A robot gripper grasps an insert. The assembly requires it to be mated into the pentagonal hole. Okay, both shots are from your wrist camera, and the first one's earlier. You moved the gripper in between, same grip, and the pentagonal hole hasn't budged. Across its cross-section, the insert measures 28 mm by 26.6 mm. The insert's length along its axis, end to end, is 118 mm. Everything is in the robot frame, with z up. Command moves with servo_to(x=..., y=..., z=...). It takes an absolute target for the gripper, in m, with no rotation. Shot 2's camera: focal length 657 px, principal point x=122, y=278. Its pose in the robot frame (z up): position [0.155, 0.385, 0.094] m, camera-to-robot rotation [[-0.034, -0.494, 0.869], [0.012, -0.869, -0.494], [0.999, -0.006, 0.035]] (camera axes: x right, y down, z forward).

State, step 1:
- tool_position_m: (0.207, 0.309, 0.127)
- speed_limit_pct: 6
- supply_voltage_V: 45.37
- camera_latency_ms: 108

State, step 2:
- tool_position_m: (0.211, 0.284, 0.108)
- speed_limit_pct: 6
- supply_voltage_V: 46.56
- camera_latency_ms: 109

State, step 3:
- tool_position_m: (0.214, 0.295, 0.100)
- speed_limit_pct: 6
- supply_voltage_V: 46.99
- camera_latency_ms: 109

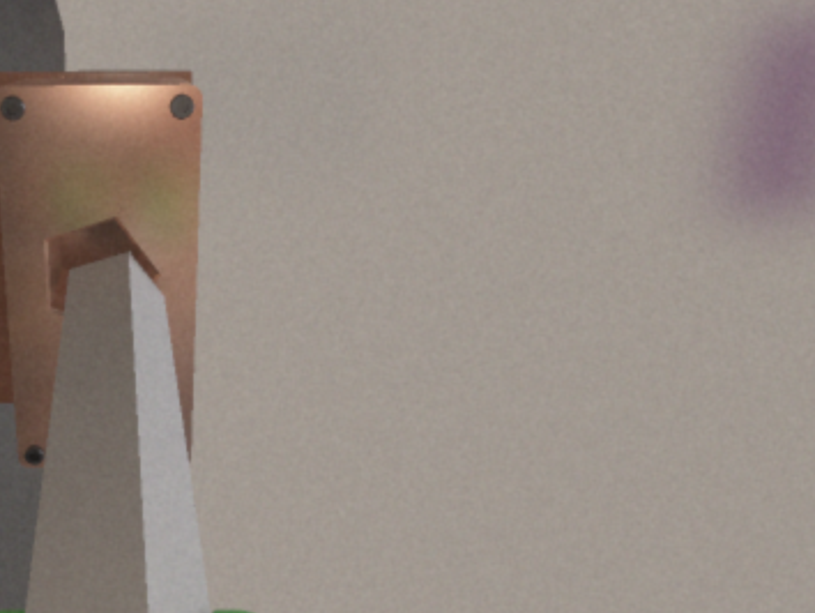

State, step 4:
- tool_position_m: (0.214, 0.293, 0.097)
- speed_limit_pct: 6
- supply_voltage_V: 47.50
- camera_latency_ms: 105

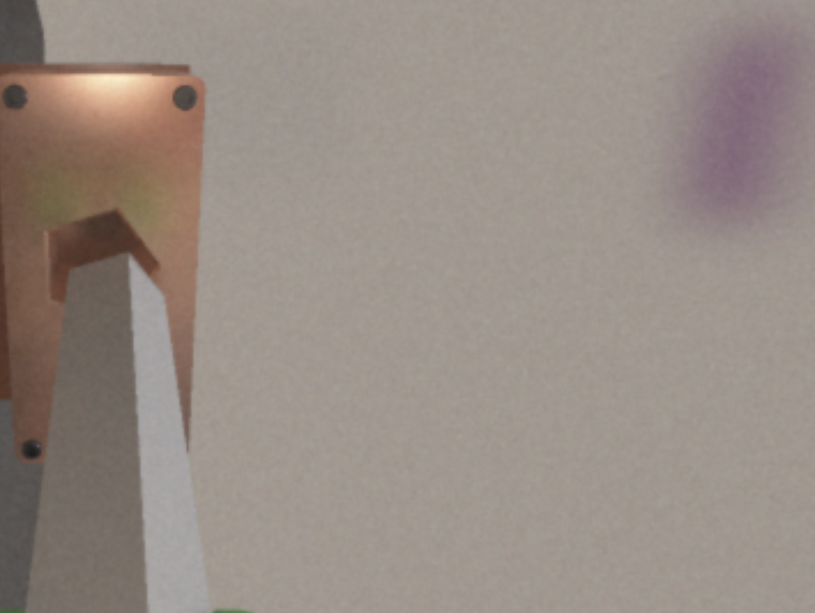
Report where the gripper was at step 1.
(0.207, 0.309, 0.127)
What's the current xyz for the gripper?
(0.214, 0.293, 0.097)
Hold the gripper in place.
servo_to(x=0.214, y=0.293, z=0.097)
